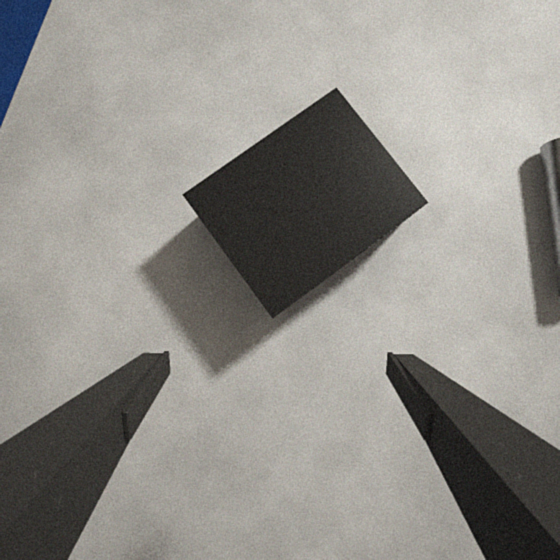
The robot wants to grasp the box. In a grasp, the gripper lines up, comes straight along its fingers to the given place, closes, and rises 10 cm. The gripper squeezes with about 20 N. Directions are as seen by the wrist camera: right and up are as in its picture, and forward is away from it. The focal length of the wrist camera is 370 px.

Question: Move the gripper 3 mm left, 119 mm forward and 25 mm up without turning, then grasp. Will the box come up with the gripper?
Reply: No.

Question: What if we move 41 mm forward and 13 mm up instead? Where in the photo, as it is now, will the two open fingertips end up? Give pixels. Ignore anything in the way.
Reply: [196, 313] and [360, 314]

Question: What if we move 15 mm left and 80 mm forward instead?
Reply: [185, 330] and [318, 331]
